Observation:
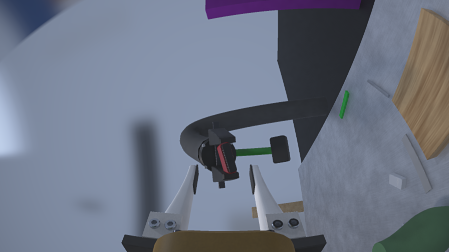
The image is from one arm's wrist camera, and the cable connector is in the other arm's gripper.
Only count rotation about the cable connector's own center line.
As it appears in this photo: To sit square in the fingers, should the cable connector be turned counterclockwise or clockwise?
clockwise
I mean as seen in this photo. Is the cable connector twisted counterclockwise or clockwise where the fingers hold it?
counterclockwise
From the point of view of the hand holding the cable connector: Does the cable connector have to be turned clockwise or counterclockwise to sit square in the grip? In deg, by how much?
11 degrees counterclockwise
